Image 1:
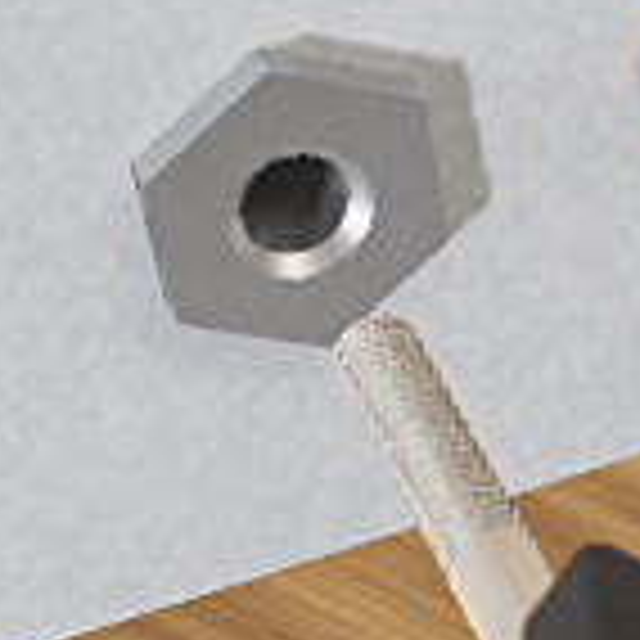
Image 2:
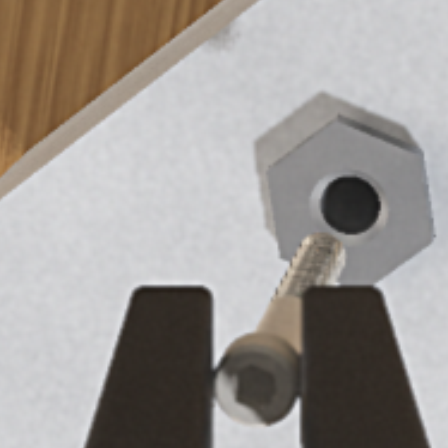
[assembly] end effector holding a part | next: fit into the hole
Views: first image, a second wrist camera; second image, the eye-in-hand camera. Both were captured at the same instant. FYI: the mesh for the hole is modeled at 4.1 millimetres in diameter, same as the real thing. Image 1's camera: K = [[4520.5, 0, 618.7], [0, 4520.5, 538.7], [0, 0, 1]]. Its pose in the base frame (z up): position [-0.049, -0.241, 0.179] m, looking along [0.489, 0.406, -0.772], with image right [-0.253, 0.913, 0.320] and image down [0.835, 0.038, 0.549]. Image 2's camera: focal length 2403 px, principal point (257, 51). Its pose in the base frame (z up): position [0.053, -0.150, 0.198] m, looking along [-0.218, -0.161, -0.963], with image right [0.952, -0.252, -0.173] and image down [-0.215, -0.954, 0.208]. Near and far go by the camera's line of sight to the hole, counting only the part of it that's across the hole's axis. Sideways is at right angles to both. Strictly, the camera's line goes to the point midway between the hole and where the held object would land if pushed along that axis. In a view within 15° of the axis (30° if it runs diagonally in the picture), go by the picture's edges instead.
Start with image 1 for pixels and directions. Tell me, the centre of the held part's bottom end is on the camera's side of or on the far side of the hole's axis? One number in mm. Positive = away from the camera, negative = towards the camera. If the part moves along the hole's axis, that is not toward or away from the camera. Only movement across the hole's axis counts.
-0.4
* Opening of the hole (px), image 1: (299, 213)
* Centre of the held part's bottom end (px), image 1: (376, 349)
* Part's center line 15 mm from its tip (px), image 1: (512, 600)
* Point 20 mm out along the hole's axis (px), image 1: (466, 522)
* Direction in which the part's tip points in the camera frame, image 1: [-0.32, -0.55, 0.77]
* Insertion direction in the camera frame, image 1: [-0.32, -0.55, 0.77]
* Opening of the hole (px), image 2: (349, 207)
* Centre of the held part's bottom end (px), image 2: (322, 254)
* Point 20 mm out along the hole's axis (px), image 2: (302, 300)
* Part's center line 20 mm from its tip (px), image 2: (268, 359)
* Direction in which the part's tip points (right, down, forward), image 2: [0.17, -0.21, 0.96]
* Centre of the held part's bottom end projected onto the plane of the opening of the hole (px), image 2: (344, 210)
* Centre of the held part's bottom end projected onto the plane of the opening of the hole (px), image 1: (298, 204)
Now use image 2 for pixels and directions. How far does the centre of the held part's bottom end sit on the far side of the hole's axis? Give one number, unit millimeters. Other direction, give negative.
0.3
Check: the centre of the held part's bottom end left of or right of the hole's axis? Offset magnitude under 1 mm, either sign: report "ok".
ok
